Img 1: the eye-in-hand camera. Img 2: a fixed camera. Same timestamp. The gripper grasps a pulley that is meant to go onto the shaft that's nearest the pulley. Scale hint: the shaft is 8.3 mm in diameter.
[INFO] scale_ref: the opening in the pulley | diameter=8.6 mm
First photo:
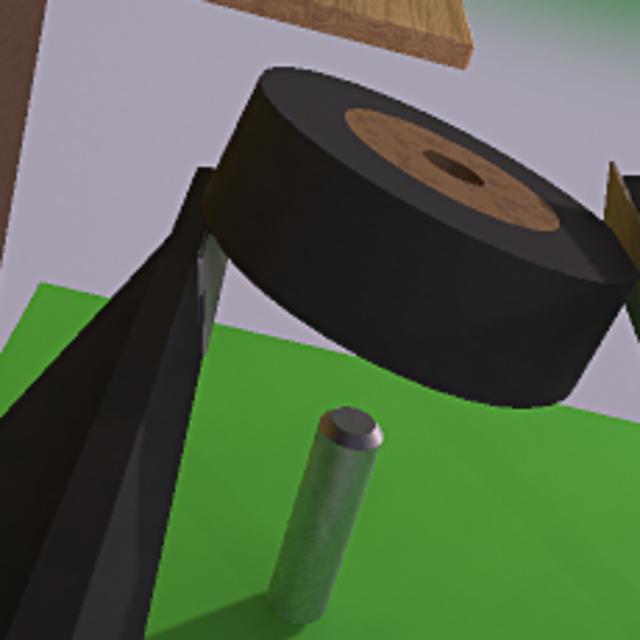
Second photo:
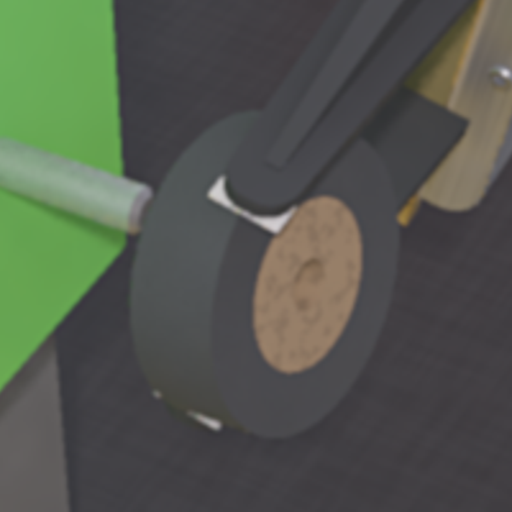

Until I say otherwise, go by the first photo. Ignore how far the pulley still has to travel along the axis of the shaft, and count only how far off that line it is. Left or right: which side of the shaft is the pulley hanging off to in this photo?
left
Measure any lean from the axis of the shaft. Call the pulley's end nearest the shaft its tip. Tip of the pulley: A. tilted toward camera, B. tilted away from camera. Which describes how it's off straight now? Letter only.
A
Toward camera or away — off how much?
3.8 mm away from the camera.
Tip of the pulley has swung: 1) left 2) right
1
